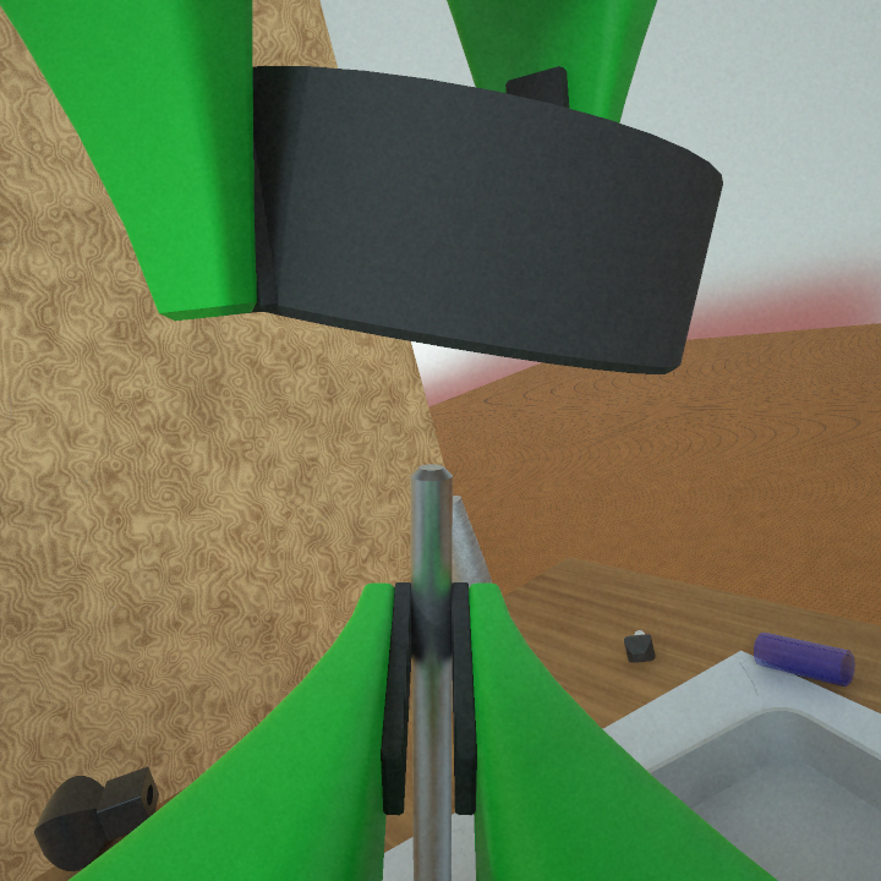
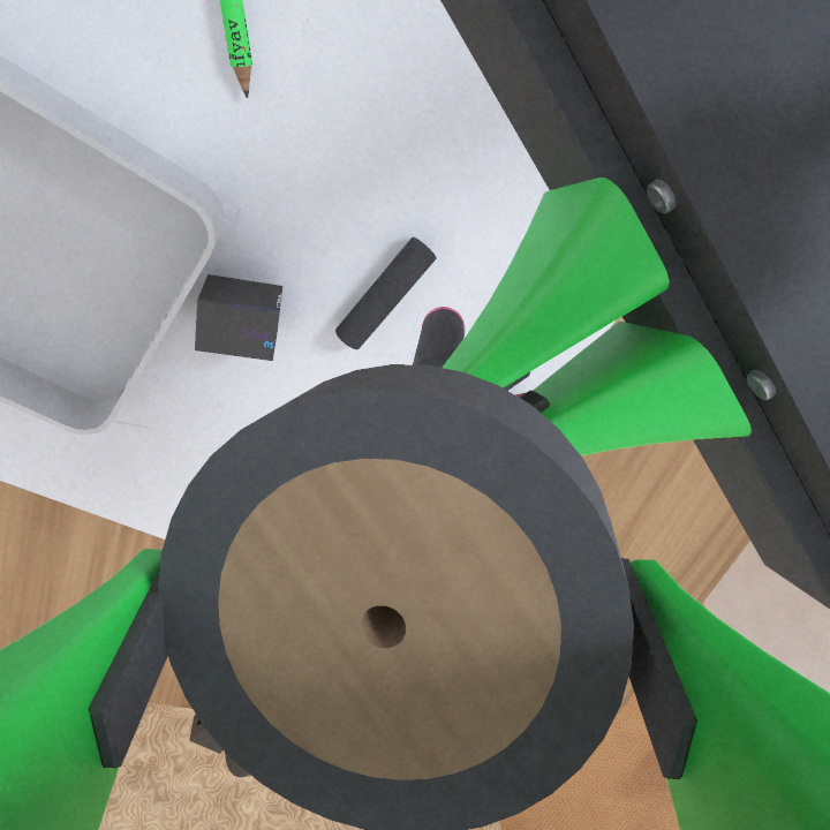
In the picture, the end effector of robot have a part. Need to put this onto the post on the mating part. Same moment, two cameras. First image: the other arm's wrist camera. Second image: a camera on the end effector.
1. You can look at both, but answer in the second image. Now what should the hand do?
Swing the part's rear end 6° right and 7° away from the camera, pivoting on its leading end. Then push it straight on.
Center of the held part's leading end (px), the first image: (431, 326)
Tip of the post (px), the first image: (431, 467)
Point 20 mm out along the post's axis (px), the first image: (430, 280)
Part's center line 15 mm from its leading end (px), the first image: (456, 178)
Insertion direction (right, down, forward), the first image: [0.00, 0.98, 0.20]
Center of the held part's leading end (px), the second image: (411, 558)
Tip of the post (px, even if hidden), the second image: (419, 503)
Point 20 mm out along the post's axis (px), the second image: (409, 579)
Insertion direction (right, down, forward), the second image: [0.07, -0.35, 0.93]
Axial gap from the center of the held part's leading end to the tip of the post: 15 mm
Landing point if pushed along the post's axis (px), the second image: (419, 503)
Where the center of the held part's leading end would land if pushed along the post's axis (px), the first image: (431, 467)
